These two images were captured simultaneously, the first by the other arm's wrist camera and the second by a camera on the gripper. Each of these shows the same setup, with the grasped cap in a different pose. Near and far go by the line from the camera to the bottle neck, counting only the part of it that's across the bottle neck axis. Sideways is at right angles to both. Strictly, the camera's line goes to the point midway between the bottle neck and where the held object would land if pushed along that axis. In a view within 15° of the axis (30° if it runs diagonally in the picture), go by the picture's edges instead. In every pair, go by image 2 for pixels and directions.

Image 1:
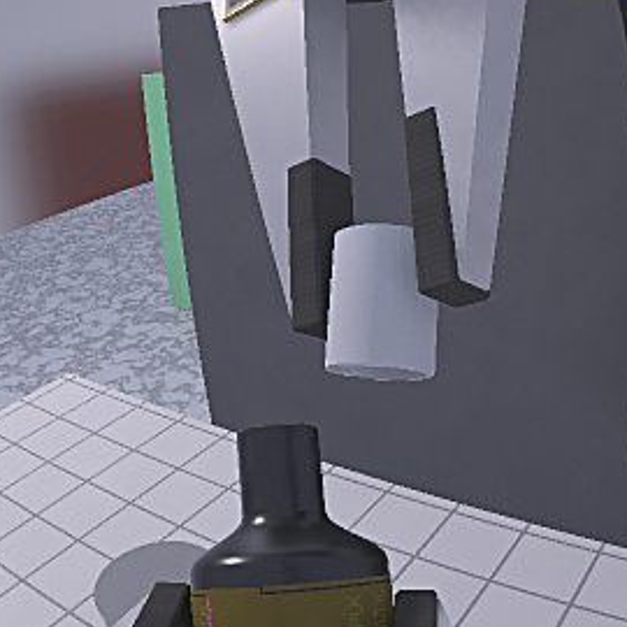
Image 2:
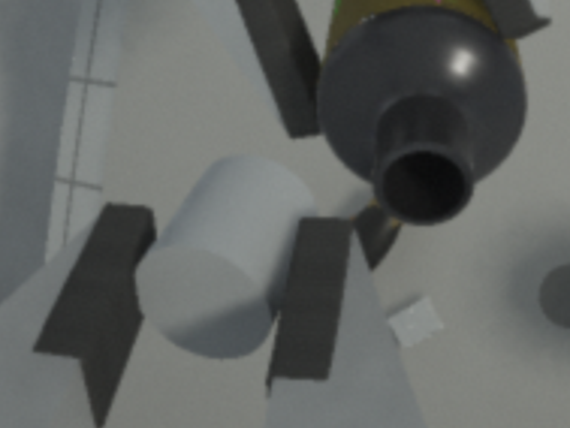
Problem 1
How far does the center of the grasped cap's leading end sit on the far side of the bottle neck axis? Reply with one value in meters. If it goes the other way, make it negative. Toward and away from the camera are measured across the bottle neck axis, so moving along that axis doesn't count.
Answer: 0.004
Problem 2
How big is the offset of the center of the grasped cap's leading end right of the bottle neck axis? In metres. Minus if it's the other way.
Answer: -0.024
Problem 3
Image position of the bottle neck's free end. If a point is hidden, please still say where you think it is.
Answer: (423, 186)
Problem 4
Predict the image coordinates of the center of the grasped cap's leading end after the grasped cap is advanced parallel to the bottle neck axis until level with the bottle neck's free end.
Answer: (262, 186)

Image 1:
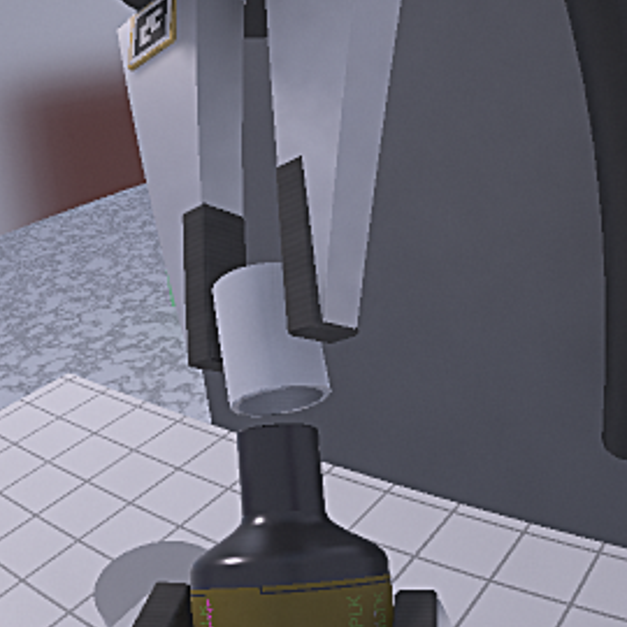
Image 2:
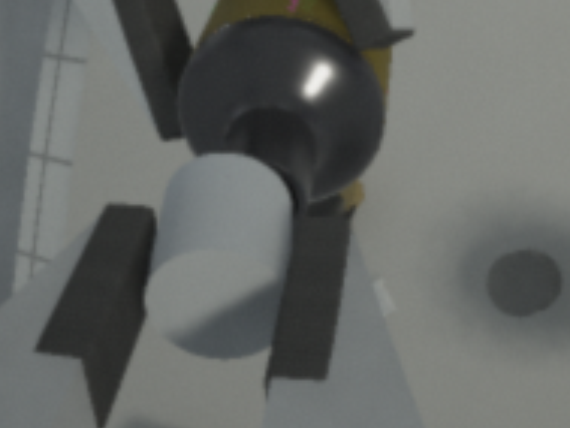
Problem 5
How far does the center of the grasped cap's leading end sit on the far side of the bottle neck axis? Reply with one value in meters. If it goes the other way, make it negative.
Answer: -0.001
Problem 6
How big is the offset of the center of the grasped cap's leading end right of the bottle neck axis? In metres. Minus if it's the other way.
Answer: -0.004
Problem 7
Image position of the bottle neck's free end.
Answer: (256, 200)
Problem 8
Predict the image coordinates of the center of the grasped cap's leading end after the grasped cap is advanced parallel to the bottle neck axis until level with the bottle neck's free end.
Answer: (232, 187)

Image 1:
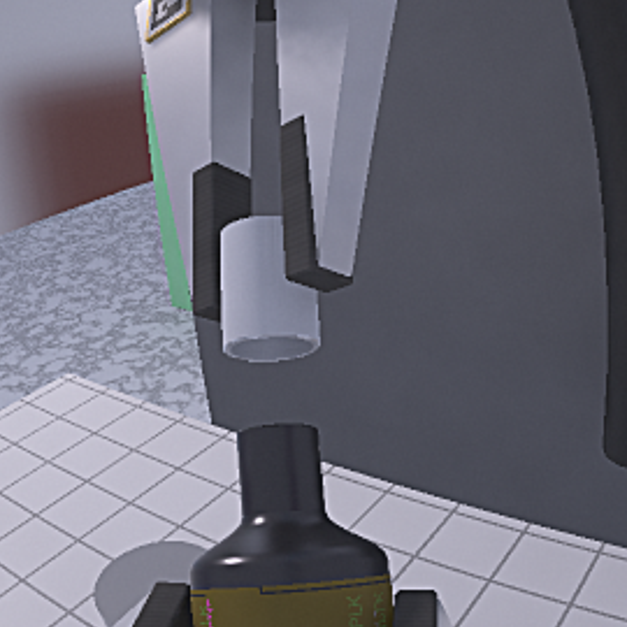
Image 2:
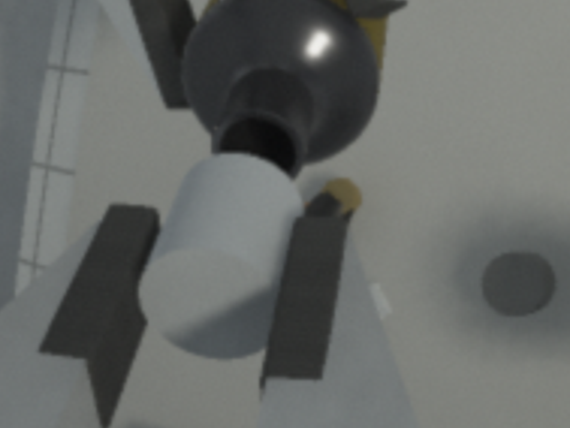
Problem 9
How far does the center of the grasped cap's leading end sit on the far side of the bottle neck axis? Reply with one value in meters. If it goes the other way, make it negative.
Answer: 0.000
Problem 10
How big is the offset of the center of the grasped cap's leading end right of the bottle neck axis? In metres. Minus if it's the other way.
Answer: 0.000
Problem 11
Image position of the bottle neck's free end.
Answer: (257, 152)
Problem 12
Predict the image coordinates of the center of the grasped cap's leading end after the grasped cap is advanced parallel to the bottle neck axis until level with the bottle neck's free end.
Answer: (257, 152)

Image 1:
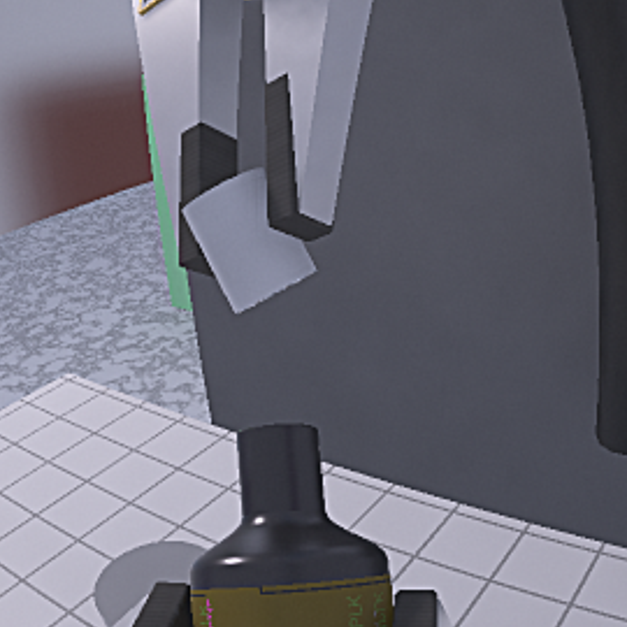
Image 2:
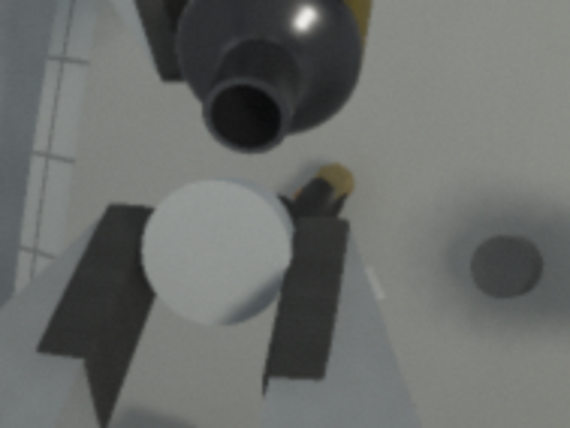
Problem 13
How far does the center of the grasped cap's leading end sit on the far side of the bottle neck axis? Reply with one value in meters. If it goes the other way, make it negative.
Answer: 0.004
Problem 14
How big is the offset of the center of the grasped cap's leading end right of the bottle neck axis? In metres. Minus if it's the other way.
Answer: 0.004
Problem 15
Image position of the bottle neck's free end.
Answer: (245, 117)
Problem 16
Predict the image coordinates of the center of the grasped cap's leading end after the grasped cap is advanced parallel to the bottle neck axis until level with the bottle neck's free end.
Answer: (261, 142)

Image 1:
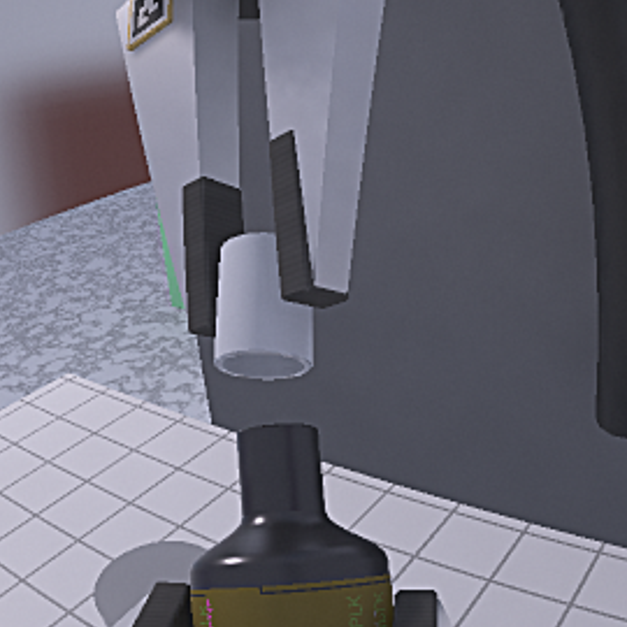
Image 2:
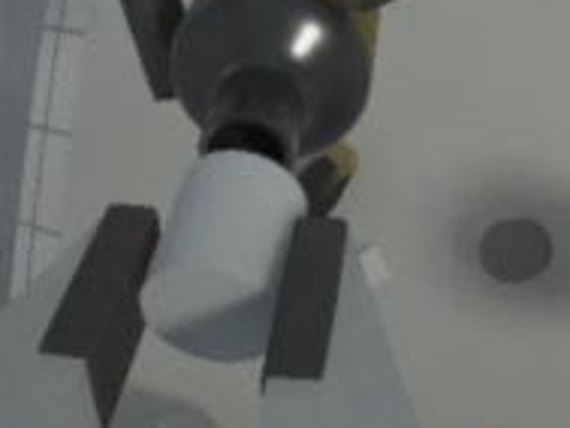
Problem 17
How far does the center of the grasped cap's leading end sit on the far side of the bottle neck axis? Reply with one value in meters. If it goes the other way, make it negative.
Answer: -0.001
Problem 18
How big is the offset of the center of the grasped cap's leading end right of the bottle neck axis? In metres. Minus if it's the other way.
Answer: 0.002
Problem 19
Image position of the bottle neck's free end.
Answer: (245, 155)
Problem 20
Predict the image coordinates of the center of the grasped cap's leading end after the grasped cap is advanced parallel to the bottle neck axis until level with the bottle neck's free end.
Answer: (256, 151)

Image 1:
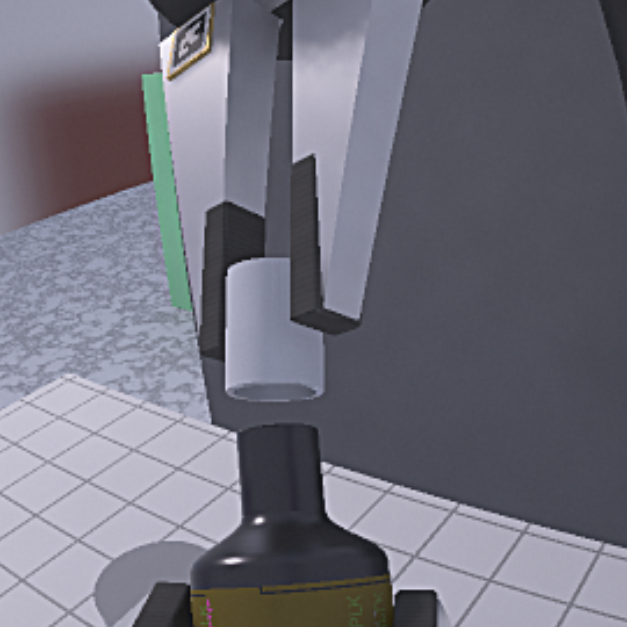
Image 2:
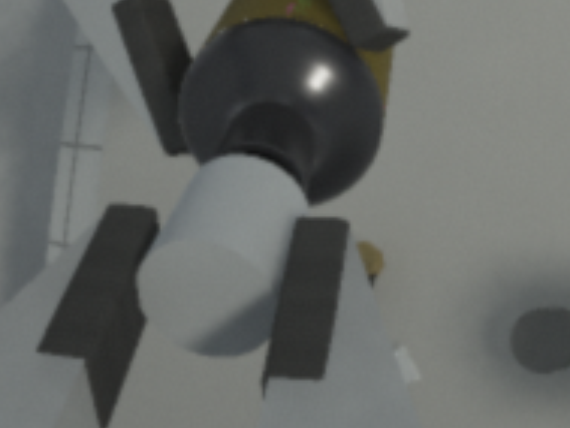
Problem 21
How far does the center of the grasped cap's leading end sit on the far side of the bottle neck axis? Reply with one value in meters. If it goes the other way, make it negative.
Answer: 0.000
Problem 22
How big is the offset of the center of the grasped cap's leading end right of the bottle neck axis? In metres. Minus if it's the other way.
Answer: 0.000
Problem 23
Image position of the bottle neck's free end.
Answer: (255, 186)
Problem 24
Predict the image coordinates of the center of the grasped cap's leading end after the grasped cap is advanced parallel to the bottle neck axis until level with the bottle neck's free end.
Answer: (255, 187)
